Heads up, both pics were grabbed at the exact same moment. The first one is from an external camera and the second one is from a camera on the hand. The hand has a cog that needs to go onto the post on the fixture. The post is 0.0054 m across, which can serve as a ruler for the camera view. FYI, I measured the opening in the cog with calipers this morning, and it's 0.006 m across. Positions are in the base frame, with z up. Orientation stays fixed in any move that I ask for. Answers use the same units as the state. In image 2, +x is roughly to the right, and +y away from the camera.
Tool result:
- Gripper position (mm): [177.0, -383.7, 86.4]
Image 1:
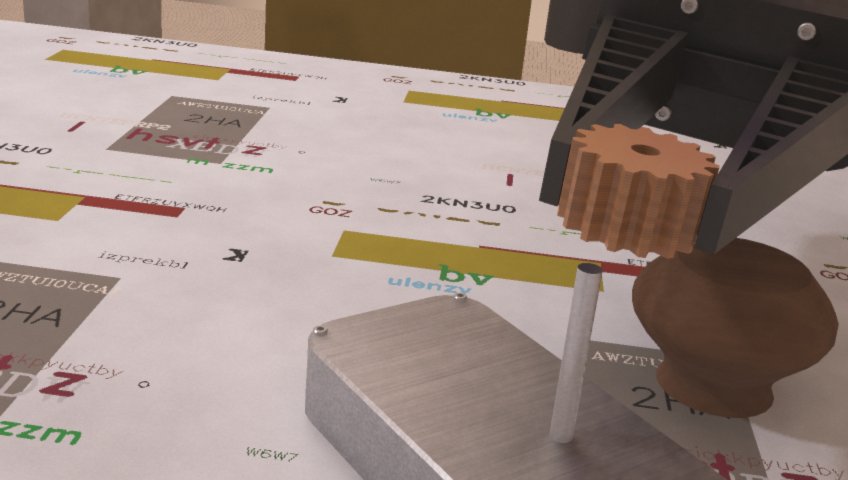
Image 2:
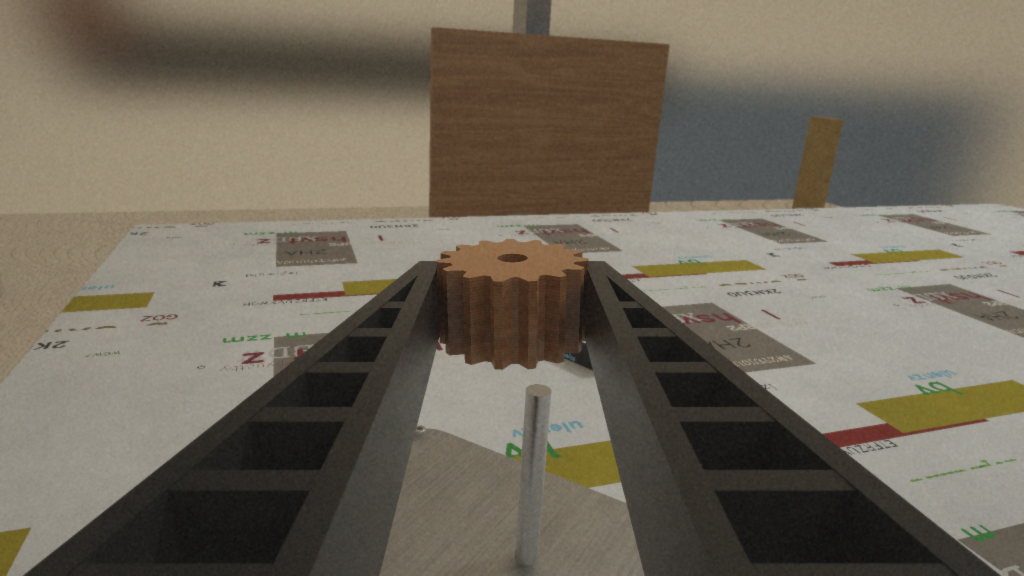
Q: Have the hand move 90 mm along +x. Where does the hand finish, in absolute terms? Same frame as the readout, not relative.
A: [267.0, -383.7, 86.4]
